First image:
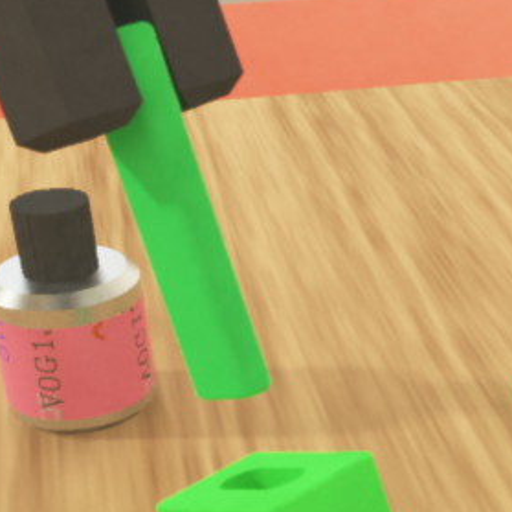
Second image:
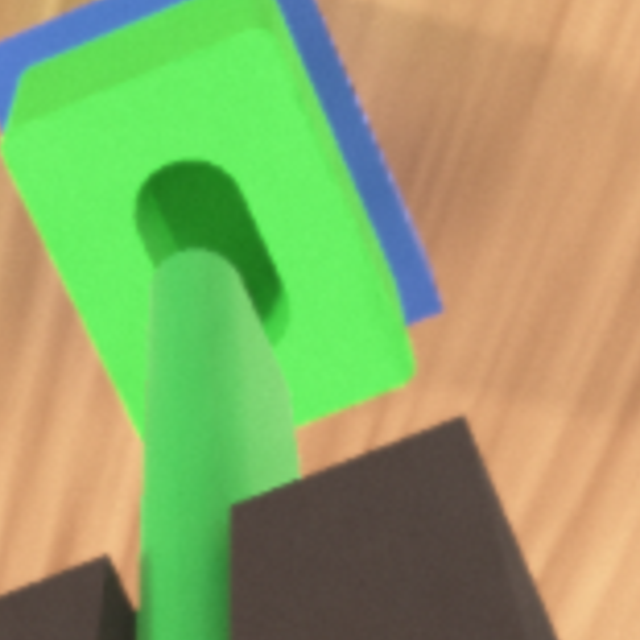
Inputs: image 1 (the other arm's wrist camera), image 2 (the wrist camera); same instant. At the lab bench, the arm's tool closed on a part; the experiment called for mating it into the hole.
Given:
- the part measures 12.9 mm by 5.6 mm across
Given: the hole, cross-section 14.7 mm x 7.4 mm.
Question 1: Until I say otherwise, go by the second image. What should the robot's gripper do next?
Move the part 0.7 mm to the near side. Then push it straight in.
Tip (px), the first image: x=235, y=394
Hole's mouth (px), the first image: x=261, y=478
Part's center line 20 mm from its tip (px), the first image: x=184, y=247
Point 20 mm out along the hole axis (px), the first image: x=212, y=338
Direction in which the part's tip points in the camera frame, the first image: [0.27, 0.92, 0.30]
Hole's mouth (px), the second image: x=212, y=262
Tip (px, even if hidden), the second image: x=220, y=342
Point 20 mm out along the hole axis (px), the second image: x=215, y=384
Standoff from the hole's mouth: 12.2 mm
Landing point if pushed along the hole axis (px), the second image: x=217, y=272
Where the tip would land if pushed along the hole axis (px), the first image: x=265, y=478
